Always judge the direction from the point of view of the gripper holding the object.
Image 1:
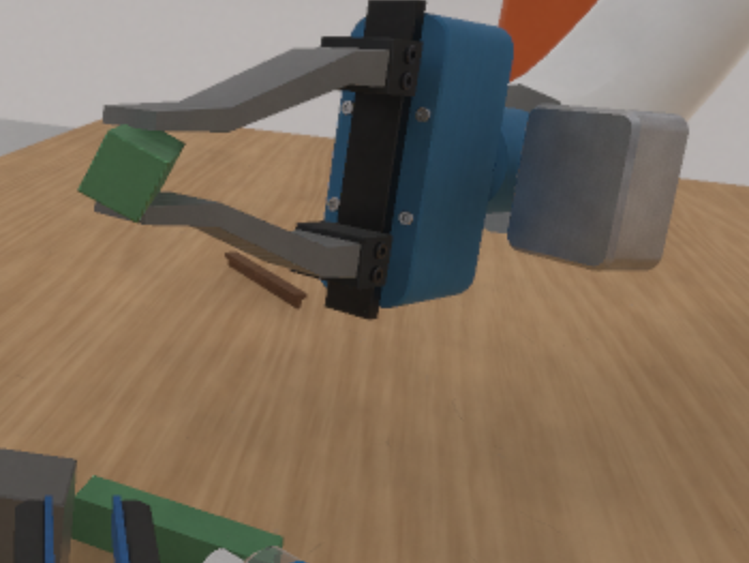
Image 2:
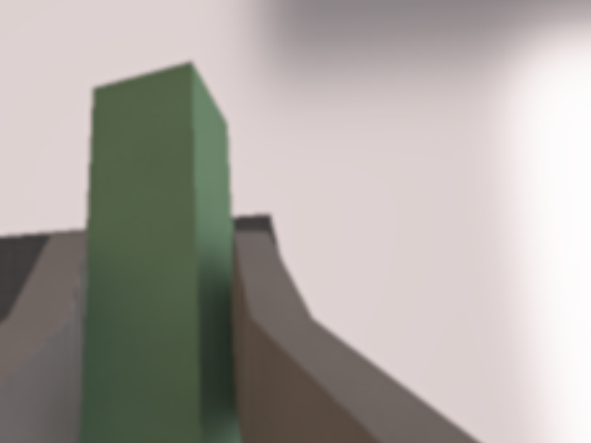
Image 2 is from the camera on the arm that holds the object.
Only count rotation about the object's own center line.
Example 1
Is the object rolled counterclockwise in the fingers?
Yes
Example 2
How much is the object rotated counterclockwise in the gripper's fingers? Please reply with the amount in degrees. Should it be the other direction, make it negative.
22
